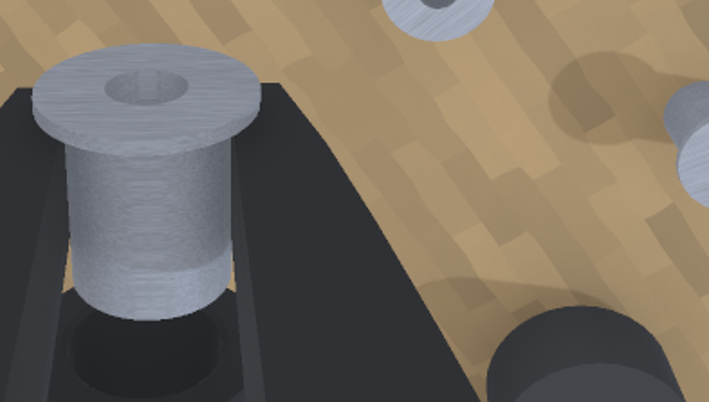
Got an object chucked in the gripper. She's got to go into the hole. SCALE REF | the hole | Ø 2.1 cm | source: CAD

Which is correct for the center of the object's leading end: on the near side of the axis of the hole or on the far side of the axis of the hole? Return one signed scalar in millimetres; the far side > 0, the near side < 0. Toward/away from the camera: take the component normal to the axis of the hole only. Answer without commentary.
-1

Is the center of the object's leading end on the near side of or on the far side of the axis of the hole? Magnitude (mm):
near side, 1 mm

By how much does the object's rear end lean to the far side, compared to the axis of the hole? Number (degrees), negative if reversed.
1
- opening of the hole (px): (145, 339)
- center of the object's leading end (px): (152, 270)
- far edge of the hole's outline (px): (144, 292)
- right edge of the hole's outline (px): (222, 336)
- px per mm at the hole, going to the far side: 4.8
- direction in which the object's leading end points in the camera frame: [0.01, 0.95, 0.32]
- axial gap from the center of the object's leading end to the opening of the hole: 12 mm
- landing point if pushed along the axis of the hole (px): (154, 346)
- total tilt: 1°
